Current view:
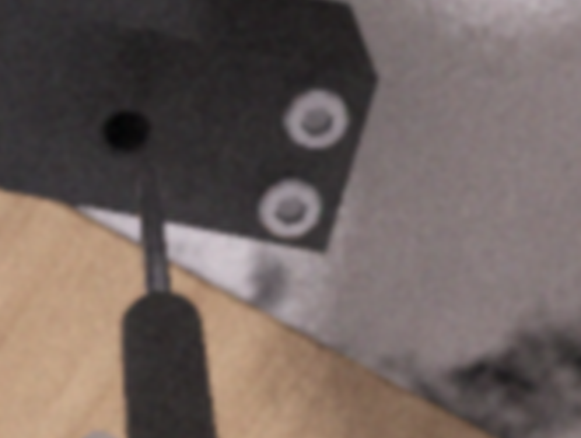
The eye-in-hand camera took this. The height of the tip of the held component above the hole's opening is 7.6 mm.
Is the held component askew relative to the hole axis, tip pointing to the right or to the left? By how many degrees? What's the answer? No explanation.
0 degrees
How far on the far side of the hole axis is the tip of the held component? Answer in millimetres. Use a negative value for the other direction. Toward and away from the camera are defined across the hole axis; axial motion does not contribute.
-0.3
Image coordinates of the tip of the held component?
(146,164)
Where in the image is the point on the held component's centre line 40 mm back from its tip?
(168,399)
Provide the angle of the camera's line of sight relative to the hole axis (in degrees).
26 degrees
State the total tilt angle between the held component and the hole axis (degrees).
1 degree
